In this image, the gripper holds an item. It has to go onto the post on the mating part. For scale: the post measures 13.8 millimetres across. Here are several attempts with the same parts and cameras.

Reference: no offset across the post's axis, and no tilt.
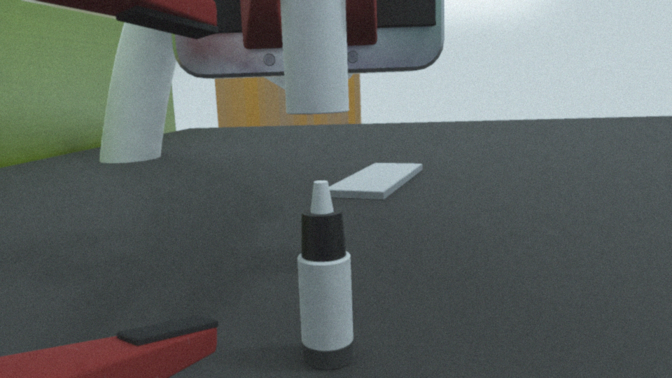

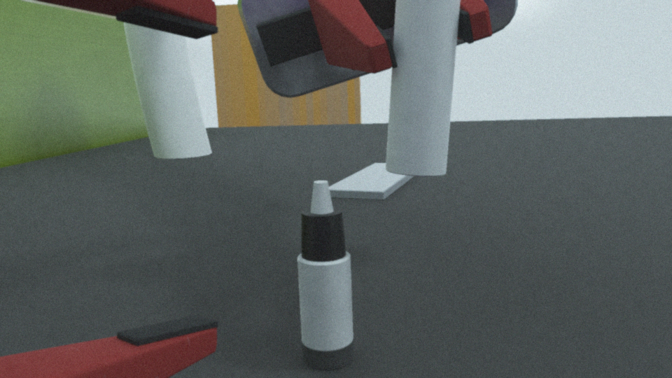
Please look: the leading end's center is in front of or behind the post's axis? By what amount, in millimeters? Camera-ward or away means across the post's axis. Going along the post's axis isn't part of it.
5 mm behind
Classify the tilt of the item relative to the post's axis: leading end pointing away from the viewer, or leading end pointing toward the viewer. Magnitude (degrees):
1° toward
